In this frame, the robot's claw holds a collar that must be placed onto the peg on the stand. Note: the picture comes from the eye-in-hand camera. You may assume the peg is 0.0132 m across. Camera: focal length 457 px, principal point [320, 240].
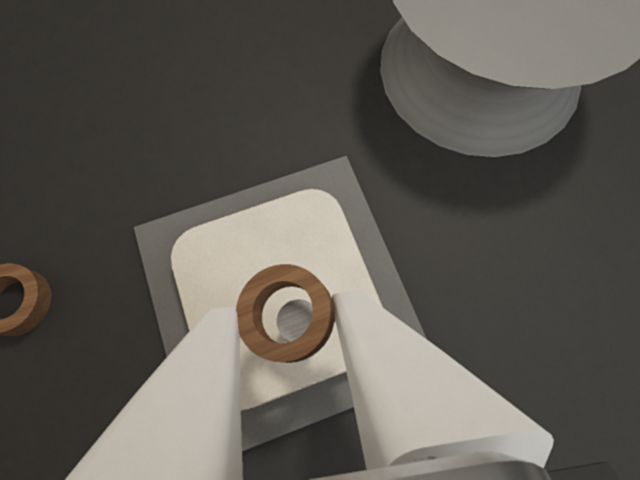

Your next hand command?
Tilt the collar's top 10° to the right and 2° toward the top of the picture, pivoting on its bottom. Shift the collar 1.6 mm to the right. Then push it straight on.
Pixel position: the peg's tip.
[298, 320]
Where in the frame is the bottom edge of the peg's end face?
[297, 342]
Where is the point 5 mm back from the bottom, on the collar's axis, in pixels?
[285, 313]
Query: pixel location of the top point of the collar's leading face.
[290, 271]
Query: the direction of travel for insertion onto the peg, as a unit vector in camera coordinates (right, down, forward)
[0.01, 0.32, 0.95]
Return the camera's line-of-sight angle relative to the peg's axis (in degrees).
9
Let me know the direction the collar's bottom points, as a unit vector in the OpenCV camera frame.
[0.17, 0.28, 0.94]
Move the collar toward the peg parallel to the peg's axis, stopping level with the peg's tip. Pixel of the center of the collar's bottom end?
[292, 321]
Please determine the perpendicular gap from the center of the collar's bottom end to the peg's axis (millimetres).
1.7
